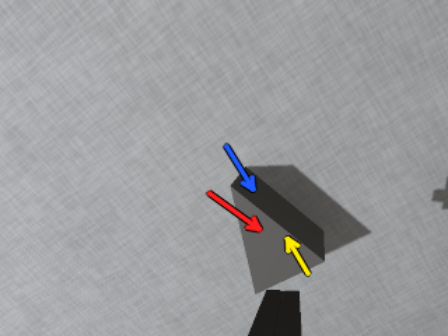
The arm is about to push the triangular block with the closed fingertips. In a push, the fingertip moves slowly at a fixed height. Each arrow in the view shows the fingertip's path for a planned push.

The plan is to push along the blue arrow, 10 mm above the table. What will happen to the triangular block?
It slides along with almost no turn.
